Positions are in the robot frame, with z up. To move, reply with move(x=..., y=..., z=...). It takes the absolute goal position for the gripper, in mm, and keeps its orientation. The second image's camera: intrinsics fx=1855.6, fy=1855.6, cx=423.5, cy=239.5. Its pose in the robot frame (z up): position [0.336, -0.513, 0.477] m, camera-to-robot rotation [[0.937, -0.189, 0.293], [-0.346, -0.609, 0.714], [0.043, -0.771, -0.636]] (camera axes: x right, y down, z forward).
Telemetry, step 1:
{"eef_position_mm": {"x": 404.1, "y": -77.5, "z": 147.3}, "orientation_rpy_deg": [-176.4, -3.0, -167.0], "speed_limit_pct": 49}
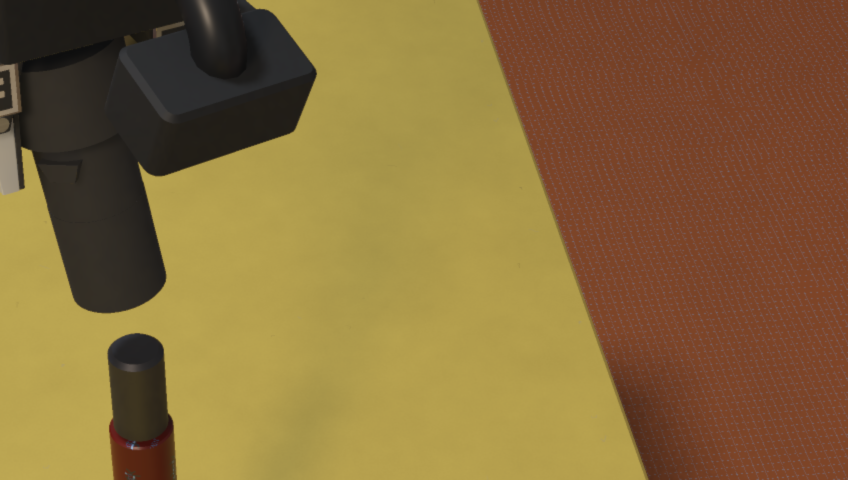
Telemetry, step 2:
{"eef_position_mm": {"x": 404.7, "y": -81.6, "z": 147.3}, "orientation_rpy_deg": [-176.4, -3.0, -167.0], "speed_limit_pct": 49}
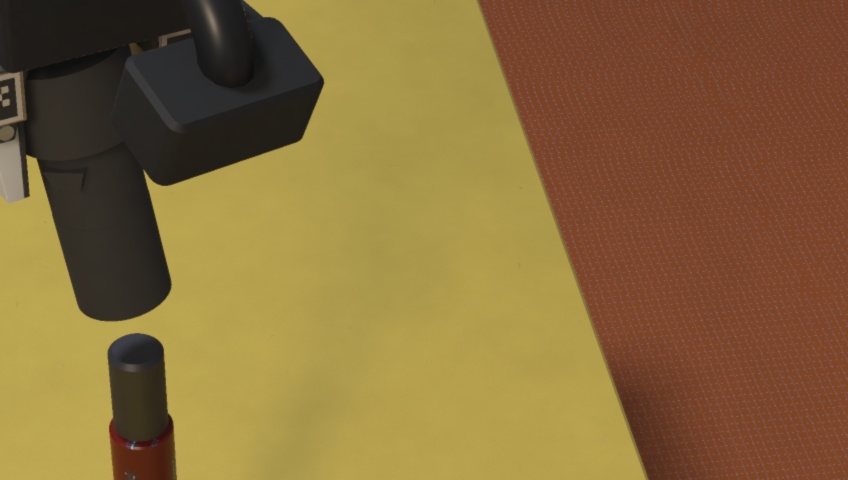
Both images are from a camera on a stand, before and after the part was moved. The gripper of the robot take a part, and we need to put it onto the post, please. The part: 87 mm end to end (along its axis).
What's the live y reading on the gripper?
-81.6 mm
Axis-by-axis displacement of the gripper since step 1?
{"x": 0.6, "y": -4.1, "z": 0.0}
